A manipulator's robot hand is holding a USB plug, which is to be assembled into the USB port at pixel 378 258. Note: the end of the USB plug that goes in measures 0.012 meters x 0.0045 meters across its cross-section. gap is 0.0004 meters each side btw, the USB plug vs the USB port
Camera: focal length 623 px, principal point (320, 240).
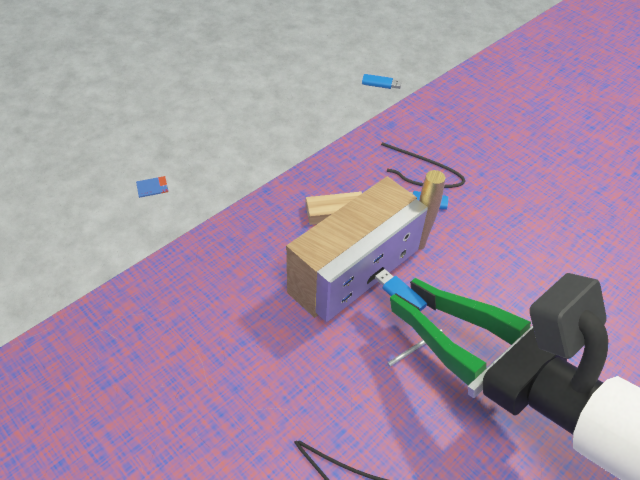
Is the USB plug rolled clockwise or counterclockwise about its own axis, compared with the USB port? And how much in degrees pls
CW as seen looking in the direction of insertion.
Hard to tell from this view: somewhere between 15 deg clockwise and 21 deg counterclockwise. A closer look or another angle would help.

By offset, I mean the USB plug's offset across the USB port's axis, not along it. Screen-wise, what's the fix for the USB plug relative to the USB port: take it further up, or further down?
Take it further up on the screen.

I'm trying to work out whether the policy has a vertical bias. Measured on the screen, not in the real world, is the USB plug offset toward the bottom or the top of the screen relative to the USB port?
Bottom

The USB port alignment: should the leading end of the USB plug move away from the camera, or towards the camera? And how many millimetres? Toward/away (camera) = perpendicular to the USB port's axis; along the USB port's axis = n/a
Hard to tell from this view: probably between 12.0 mm towards and 2.0 mm towards. I'd look again from closer, or from another side.

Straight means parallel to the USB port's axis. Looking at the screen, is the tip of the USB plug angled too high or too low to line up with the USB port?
Too high

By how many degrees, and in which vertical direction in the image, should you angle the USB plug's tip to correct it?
2° down

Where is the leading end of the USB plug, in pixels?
(379, 273)

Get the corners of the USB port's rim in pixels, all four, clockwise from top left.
(373, 260), (383, 252), (383, 256), (373, 264)

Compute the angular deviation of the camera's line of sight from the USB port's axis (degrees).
68 deg

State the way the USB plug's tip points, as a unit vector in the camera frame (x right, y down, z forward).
[-0.66, -0.60, 0.45]

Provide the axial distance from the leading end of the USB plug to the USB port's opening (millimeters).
8.6 mm

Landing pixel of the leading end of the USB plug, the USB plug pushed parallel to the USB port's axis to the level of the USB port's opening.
(372, 268)
